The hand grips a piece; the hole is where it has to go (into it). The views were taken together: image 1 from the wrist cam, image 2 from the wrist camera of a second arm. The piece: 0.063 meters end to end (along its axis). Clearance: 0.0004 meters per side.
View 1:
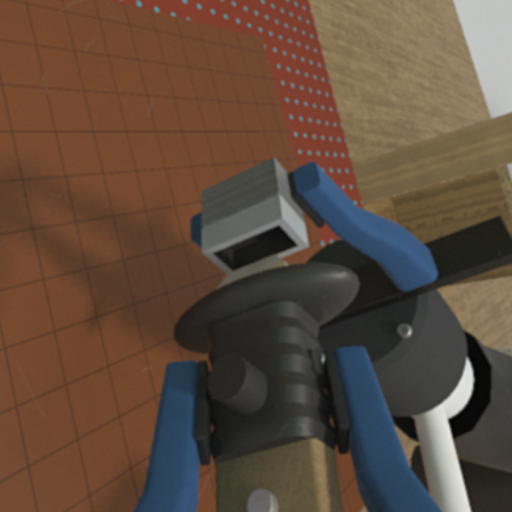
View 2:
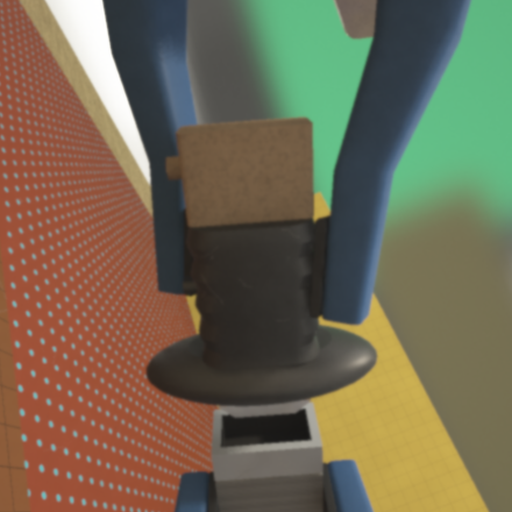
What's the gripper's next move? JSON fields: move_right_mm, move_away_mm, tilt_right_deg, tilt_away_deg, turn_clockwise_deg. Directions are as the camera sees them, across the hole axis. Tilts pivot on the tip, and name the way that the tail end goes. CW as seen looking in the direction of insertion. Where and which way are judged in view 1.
{"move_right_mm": -0.3, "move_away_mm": 0.1, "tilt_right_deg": 0, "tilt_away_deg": 1, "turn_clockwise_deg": 0}
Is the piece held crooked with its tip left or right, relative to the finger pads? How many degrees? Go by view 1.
Right, 0.3 degrees
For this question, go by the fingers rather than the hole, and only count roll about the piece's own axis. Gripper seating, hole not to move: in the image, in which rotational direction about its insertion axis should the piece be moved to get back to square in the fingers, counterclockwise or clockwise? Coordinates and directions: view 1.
Clockwise
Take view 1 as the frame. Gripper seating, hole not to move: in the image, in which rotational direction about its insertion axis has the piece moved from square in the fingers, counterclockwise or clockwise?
Counterclockwise
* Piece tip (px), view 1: (258, 269)
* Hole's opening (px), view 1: (255, 249)
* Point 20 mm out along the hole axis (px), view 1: (261, 313)
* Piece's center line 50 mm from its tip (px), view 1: (275, 475)
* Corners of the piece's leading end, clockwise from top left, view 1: (229, 272), (274, 254), (287, 267), (243, 284)
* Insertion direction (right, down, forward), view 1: [-0.05, -0.70, 0.72]
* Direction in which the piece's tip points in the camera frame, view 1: [-0.05, -0.69, 0.72]
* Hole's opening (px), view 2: (265, 427)
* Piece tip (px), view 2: (264, 405)
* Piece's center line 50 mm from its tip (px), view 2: (249, 197)
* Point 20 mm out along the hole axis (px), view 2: (259, 359)
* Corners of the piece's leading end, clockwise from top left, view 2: (235, 398), (292, 393), (295, 412), (235, 417)
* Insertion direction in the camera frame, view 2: [0.07, 0.89, 0.45]
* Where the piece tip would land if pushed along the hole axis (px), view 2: (266, 427)
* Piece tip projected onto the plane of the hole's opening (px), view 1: (256, 249)
